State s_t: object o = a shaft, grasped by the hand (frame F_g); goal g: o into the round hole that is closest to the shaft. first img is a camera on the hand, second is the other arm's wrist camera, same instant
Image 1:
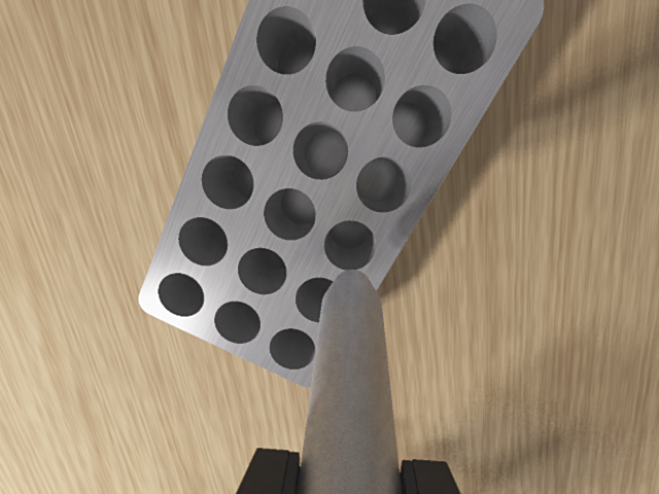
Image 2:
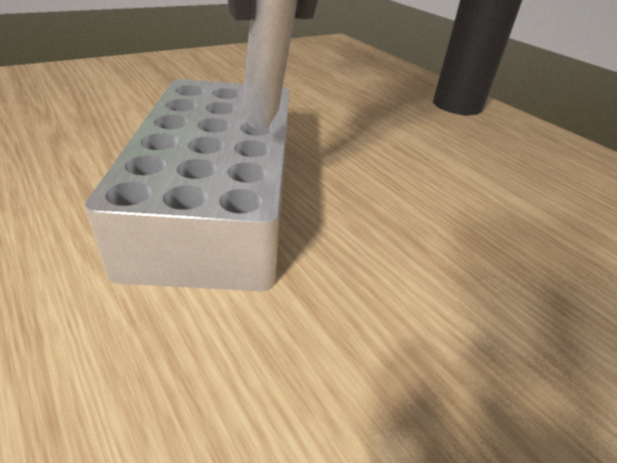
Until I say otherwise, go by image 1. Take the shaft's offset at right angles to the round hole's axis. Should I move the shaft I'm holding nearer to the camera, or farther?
I should move it nearer.
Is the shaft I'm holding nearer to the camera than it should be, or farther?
It's farther than it should be.
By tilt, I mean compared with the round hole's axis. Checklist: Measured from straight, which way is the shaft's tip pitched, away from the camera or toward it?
The tip is pitched 16.1° toward the camera.
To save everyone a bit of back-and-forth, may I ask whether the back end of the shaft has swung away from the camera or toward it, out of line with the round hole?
Away
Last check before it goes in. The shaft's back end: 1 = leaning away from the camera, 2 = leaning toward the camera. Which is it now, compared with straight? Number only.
1
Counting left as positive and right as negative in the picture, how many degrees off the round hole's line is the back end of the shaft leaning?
1.5°
